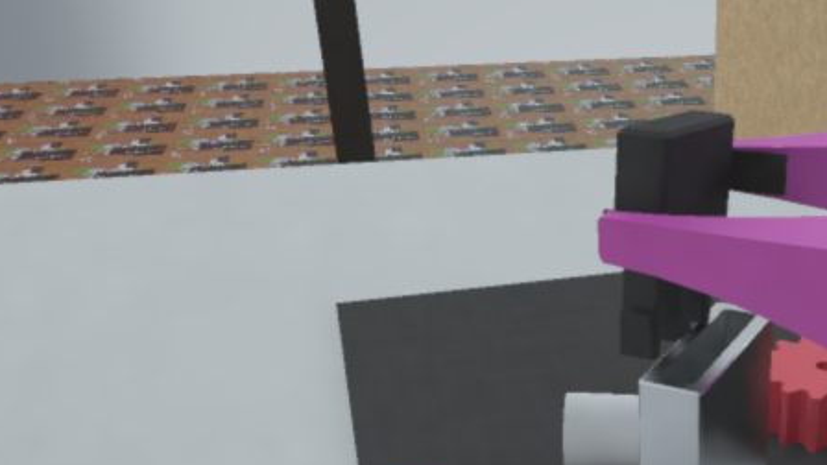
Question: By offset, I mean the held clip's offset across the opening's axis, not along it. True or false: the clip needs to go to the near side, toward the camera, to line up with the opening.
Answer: False
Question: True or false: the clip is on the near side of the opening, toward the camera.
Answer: True
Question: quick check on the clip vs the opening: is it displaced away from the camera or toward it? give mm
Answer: toward the camera, 2 mm
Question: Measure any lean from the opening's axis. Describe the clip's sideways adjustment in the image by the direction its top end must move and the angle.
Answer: Left, 3°
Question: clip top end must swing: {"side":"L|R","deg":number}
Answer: {"side":"L","deg":3}
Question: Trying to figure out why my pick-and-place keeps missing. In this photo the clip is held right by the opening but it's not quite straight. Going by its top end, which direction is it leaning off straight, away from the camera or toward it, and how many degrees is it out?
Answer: Away from the camera, 8°
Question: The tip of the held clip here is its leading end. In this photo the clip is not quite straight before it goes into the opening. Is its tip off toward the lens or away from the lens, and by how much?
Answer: Toward the lens, 8°
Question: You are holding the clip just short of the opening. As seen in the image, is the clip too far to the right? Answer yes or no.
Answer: No
